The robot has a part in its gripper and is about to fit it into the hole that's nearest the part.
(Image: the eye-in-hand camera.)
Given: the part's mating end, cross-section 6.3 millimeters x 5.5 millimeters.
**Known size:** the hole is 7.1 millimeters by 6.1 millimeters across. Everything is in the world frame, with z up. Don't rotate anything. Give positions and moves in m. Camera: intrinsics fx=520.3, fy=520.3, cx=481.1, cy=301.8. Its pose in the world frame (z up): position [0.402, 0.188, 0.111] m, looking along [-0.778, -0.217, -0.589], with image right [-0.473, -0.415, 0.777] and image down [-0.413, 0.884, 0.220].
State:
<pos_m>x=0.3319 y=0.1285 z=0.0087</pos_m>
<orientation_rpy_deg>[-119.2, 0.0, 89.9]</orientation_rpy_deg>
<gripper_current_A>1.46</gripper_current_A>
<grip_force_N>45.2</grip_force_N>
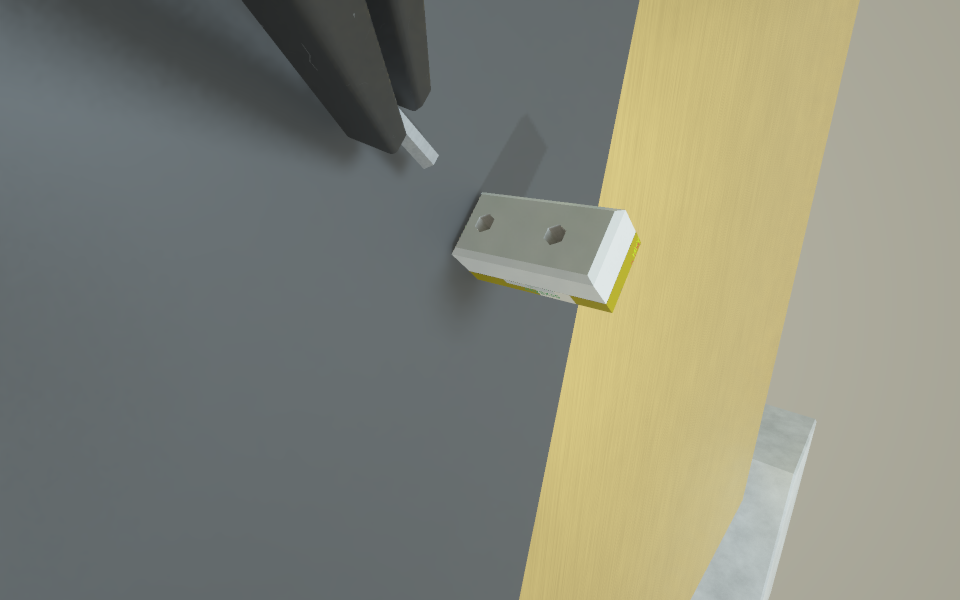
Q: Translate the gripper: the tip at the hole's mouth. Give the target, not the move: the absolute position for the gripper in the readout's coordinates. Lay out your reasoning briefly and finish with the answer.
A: Now at x=0.3319 y=0.1285 z=0.0087
Move by x=-0.0318 y=0.0001 z=0.0001
x: 0.3319 - 0.0318 = 0.3001
y: 0.1285 + 0.0001 = 0.1286
z: 0.0087 + 0.0001 = 0.0088
Answer: x=0.3001 y=0.1286 z=0.0088
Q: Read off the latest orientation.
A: [-119.2, 0.0, 89.9]
